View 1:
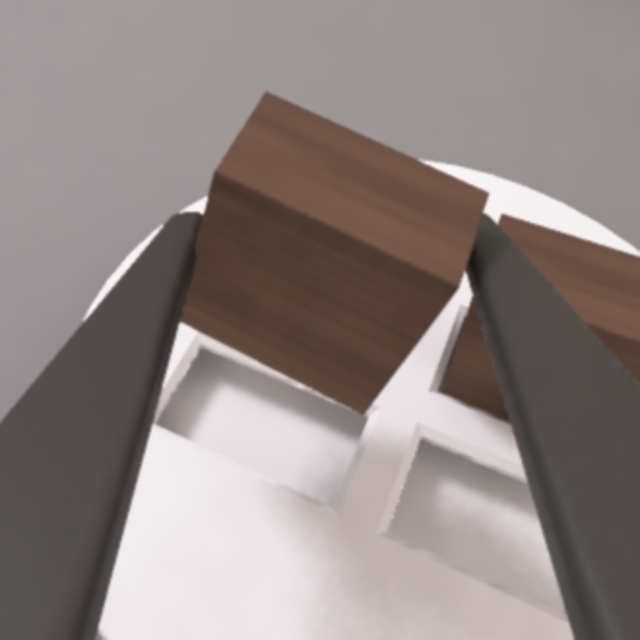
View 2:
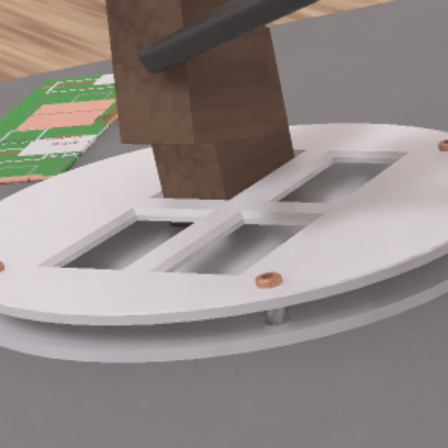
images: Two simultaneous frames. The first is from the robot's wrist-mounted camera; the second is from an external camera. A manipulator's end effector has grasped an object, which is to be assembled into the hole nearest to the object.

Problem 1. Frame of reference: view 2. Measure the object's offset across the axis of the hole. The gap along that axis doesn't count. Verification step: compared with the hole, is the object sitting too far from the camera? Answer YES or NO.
YES

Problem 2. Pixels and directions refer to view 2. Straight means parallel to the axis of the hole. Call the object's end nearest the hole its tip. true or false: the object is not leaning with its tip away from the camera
true

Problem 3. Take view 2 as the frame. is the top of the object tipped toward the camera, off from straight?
no

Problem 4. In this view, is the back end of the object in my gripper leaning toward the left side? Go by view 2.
No

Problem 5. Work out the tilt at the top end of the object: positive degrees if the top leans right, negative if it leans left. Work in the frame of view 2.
+7.1°

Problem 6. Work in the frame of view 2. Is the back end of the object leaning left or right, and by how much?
Right, 7.1°

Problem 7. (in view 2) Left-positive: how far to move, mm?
-3.4 mm
